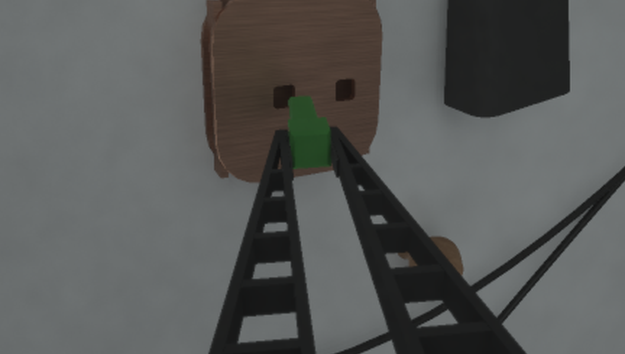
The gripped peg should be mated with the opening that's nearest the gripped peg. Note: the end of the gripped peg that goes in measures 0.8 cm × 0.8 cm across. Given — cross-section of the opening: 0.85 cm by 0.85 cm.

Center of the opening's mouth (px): (284, 96)
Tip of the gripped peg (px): (300, 107)
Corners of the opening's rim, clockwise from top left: (273, 86), (295, 84), (295, 106), (273, 109)
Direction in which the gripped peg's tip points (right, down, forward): [-0.08, -0.33, 0.94]
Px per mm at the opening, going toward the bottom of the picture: 2.7
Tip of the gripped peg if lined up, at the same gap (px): (295, 104)
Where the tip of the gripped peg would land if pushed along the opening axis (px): (288, 99)
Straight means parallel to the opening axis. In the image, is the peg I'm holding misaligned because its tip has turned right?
Yes
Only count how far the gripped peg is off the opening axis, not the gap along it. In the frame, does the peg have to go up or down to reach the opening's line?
It has to go up in the frame.
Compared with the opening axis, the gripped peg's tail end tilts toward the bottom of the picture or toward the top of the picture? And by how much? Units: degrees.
1° down
